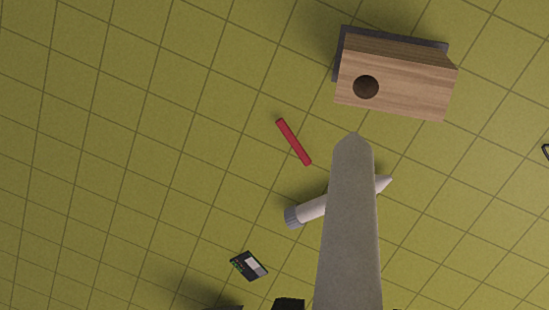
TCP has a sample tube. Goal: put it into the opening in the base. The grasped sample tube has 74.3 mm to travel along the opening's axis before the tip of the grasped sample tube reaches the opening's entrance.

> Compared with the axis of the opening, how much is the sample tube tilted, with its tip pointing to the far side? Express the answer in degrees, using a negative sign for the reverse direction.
-1
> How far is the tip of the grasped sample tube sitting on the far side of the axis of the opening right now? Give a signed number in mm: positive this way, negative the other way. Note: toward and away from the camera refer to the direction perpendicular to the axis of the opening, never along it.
-8.8
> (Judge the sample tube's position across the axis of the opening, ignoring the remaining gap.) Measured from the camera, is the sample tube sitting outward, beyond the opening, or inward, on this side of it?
Inward
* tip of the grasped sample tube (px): (353, 135)
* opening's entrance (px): (365, 87)
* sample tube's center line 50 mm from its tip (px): (350, 233)
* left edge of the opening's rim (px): (352, 87)
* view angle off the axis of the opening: 22°
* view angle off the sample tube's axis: 31°
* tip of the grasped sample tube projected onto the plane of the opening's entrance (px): (355, 73)
